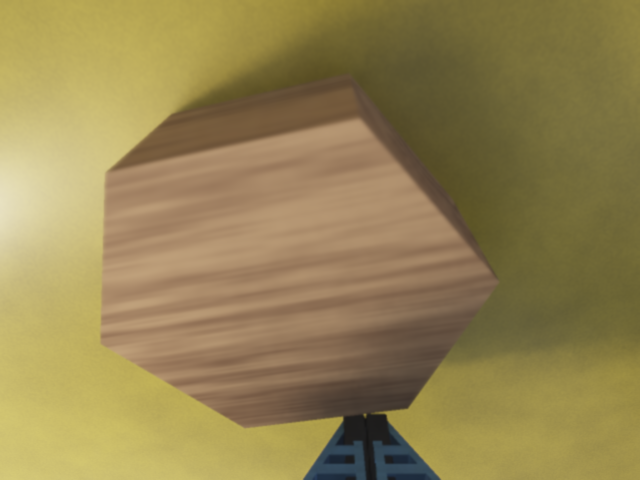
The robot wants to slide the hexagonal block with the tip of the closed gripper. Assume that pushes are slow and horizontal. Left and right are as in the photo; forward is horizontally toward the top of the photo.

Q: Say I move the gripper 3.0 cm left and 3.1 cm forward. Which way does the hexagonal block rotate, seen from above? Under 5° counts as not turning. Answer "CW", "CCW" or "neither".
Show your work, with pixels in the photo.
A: The push goes from [363, 429] to [250, 356].
In the photo, it goes mostly left.
The center of mass is at [292, 265]. Projected to the push's height, it's at [290, 280].
The push's line passes below the center of mass.
Pushing left, below the center of mass, turns it clockwise.
Answer: CW

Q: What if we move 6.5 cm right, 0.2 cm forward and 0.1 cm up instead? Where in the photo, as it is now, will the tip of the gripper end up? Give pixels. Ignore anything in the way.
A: [594, 432]

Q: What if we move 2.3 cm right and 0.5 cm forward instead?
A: [448, 421]

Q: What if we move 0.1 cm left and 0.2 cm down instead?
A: [361, 423]

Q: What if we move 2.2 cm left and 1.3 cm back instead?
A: [289, 452]
